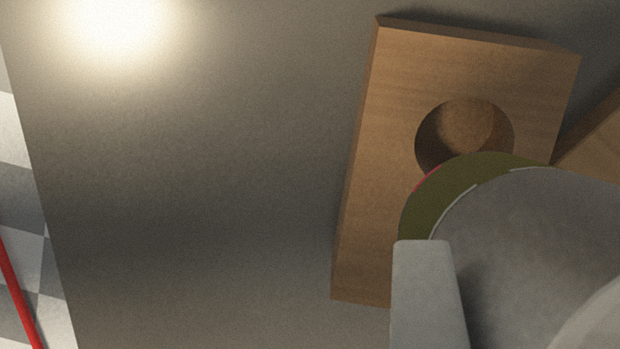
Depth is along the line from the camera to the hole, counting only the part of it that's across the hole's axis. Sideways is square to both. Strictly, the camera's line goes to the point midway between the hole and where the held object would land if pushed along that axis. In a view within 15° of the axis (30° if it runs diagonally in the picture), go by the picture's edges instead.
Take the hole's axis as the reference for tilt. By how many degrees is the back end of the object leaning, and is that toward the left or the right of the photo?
9.7°, toward the right.
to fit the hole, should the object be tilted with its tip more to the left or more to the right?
right
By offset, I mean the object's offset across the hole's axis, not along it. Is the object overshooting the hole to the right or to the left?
left
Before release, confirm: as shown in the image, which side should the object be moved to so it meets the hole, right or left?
Right
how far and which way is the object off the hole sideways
4.9 mm left
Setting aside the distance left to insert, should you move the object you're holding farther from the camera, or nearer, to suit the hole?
Farther
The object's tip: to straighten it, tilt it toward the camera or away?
Toward, by 10.9°.
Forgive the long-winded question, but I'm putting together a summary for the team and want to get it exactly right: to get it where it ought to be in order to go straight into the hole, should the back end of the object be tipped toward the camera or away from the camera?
Away
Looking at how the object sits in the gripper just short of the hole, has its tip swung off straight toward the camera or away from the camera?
Its tip has swung 10.9° away from the camera.
